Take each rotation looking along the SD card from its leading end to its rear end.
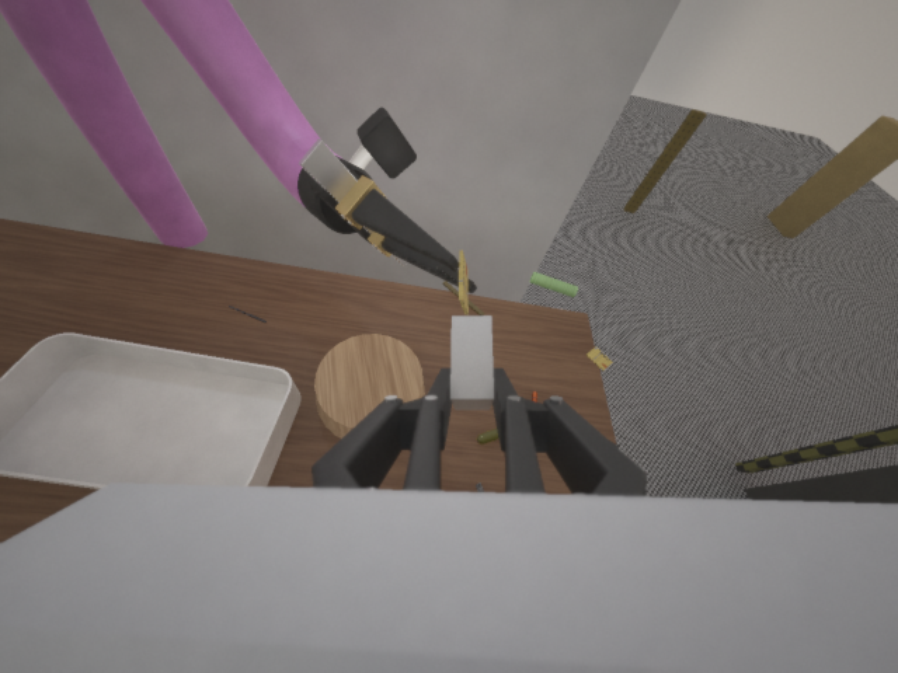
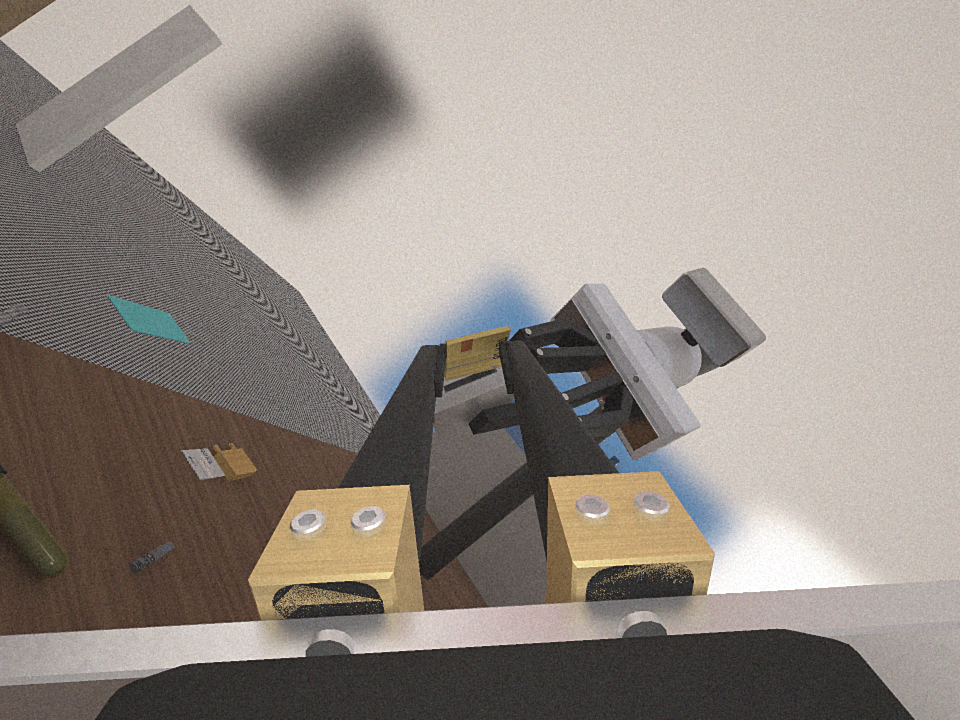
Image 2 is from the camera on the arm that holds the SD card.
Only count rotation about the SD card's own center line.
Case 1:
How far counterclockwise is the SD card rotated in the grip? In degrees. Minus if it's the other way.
-14.8
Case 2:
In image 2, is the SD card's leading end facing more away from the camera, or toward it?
Away
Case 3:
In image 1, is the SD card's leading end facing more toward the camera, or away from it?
Toward
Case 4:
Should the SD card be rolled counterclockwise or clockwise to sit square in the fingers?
Counterclockwise
